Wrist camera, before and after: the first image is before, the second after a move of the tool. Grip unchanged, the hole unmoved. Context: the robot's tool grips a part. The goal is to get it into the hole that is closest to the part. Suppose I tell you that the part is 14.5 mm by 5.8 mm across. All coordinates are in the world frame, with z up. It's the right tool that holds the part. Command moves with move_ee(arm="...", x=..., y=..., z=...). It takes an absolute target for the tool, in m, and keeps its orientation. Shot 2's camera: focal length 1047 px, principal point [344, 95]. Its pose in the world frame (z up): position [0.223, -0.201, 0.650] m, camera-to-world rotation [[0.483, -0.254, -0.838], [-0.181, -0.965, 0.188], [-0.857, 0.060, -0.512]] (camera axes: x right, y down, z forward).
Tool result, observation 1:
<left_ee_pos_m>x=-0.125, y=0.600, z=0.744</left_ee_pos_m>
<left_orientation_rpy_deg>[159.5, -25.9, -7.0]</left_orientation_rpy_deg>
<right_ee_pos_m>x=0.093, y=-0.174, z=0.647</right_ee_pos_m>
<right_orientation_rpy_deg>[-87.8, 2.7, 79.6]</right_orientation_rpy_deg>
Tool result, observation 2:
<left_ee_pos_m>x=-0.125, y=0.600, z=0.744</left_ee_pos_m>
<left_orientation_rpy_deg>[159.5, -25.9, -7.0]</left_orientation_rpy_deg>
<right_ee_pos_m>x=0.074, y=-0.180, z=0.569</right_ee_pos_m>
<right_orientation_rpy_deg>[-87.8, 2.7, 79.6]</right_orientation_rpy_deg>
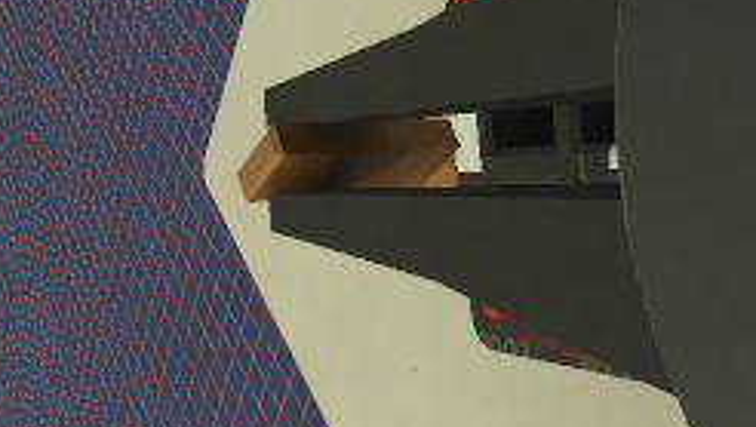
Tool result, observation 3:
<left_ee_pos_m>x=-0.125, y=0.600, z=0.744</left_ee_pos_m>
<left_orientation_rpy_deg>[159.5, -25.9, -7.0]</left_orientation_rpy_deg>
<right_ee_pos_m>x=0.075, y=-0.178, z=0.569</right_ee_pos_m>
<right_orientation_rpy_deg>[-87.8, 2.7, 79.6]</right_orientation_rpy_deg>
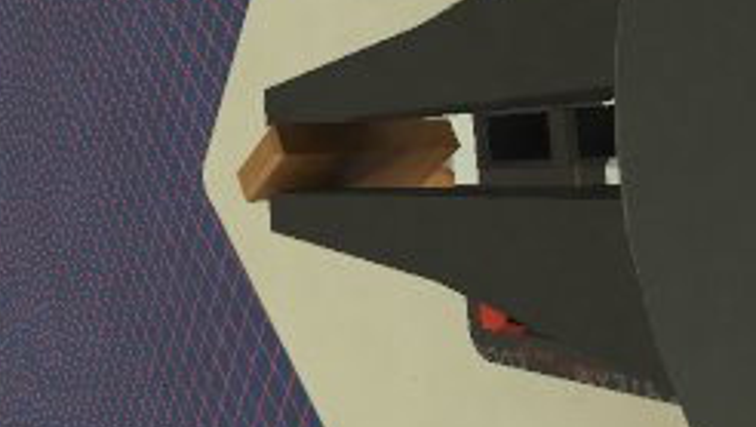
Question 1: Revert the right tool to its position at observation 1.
move_ee(arm="right", x=0.093, y=-0.174, z=0.647)
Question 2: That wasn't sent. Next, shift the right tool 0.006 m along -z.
move_ee(arm="right", x=0.075, y=-0.178, z=0.563)
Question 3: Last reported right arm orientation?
[-87.8, 2.7, 79.6]
